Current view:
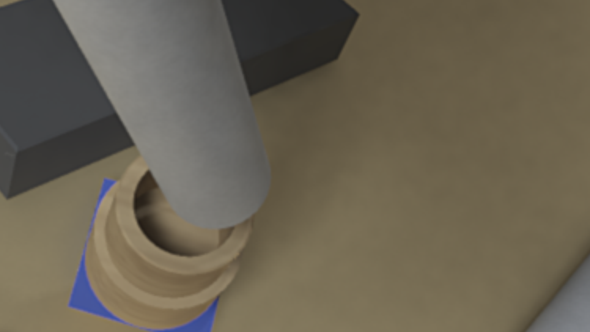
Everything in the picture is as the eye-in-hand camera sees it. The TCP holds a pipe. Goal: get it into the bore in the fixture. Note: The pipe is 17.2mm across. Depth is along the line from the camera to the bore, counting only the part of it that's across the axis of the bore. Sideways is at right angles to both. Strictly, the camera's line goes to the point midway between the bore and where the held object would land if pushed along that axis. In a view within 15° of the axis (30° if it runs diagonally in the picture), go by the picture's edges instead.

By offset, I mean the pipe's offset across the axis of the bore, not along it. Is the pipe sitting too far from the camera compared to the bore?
Yes

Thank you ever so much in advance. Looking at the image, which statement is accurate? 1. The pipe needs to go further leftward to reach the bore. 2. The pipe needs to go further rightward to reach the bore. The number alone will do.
1

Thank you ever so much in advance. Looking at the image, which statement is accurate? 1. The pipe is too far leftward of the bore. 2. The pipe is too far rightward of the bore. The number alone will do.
2

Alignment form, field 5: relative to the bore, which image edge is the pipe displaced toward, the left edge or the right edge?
Right edge

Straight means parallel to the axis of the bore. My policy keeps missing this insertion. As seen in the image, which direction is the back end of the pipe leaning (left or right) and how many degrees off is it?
Left, 18.7 degrees

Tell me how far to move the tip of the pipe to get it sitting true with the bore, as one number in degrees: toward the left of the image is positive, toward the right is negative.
18.7°
